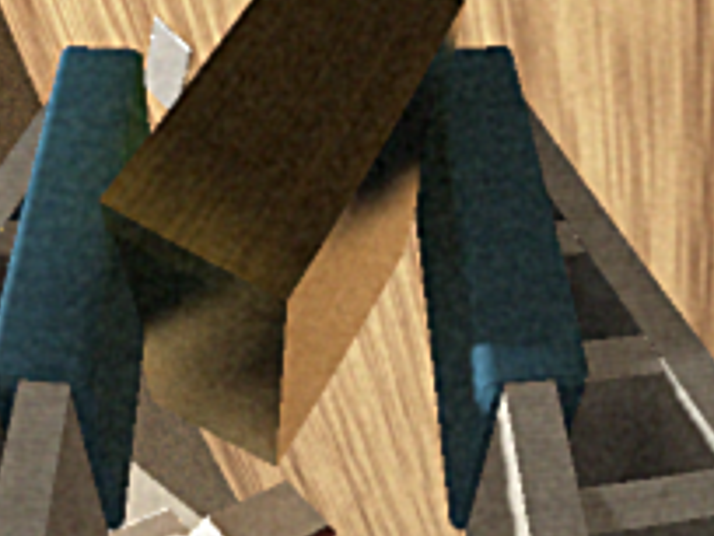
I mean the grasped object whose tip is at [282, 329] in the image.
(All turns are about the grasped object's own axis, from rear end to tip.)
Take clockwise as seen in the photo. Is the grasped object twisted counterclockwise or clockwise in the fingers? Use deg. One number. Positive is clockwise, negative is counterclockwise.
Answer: 29
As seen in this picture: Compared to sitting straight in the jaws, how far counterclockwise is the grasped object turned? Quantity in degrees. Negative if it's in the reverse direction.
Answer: -29
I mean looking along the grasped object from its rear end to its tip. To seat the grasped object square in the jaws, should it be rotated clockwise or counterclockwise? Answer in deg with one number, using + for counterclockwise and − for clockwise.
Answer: 29
